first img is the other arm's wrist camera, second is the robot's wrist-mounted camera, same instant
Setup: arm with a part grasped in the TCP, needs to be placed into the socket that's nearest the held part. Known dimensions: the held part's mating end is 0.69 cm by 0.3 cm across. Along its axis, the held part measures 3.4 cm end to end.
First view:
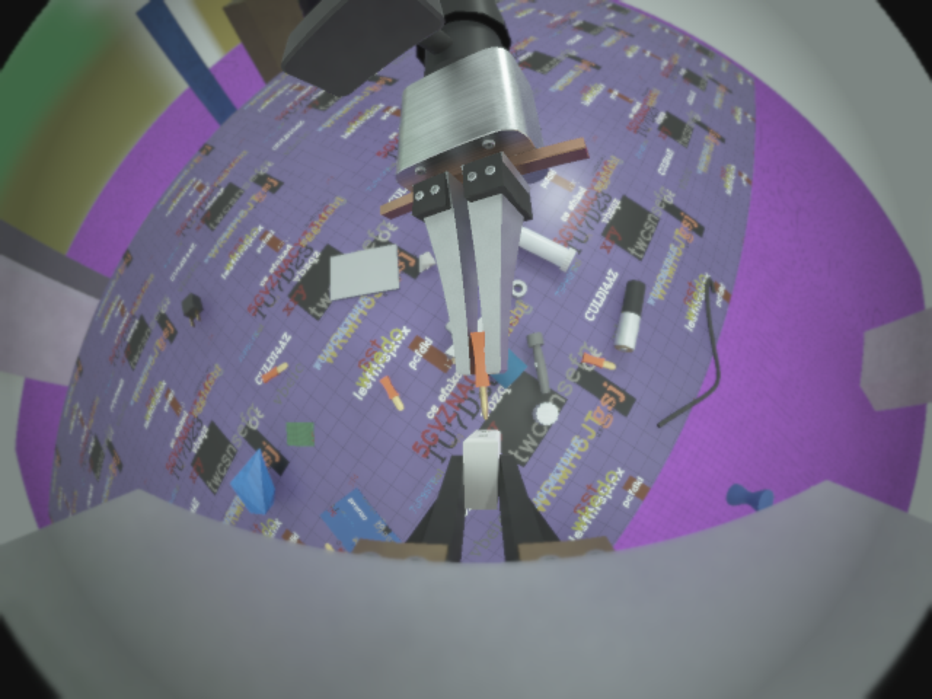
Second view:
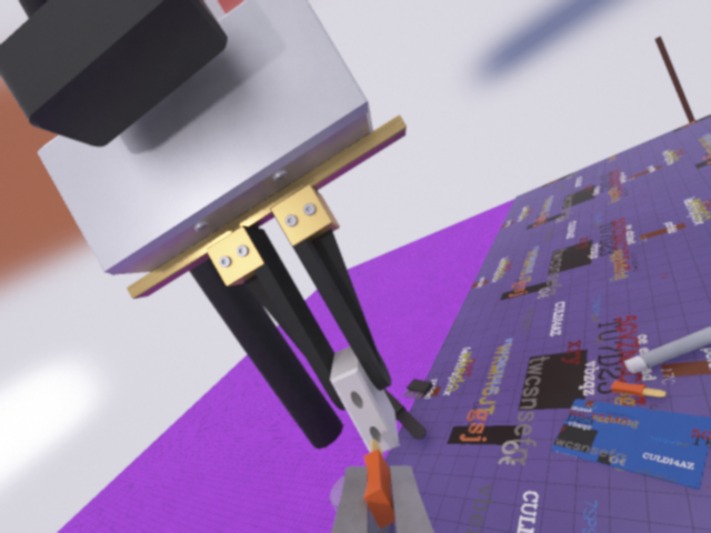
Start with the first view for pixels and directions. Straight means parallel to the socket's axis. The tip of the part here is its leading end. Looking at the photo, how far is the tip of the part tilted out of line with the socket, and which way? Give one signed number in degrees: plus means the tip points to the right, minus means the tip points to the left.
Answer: 4.9°
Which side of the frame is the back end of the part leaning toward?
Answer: Left
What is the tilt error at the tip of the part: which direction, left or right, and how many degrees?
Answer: Right, 4.9°
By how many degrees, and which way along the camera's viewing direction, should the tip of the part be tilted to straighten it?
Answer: 8.7° toward the camera
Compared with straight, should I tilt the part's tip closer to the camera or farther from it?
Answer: Closer to the camera.
